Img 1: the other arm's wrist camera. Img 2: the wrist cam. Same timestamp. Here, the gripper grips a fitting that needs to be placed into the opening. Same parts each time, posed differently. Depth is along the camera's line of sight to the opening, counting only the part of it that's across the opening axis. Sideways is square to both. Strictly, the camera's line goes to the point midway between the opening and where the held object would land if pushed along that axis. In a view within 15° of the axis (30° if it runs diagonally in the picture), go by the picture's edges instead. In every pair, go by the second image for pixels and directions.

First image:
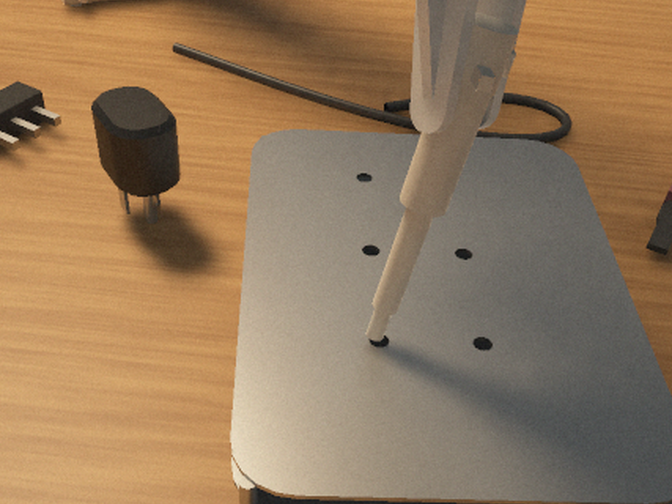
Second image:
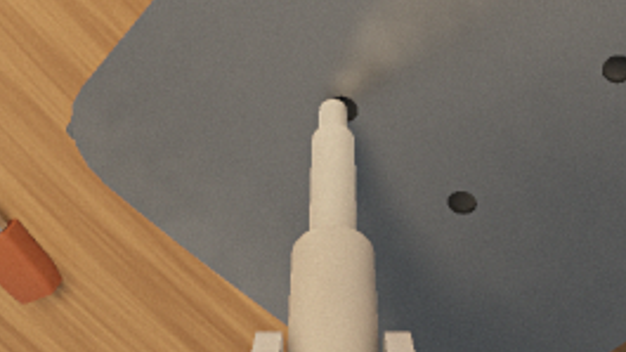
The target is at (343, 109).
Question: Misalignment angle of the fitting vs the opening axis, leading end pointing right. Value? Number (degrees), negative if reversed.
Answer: -13
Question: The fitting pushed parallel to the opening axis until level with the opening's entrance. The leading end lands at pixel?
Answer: (335, 104)

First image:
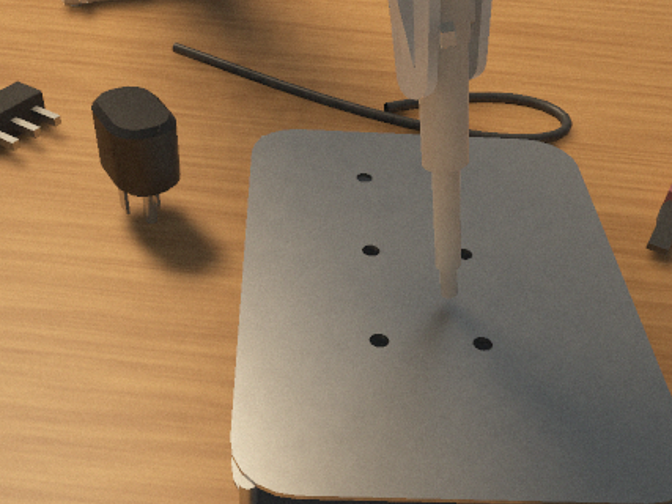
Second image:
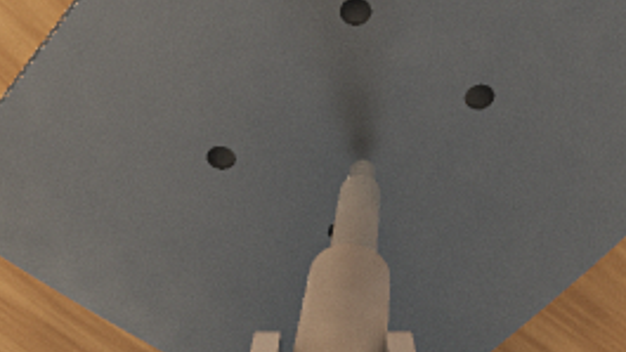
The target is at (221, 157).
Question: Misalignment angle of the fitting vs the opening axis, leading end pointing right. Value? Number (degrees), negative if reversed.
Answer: 5
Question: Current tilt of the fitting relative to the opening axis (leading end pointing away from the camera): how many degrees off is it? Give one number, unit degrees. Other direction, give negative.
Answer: 12
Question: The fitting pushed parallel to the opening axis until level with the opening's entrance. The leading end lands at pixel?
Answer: (362, 159)
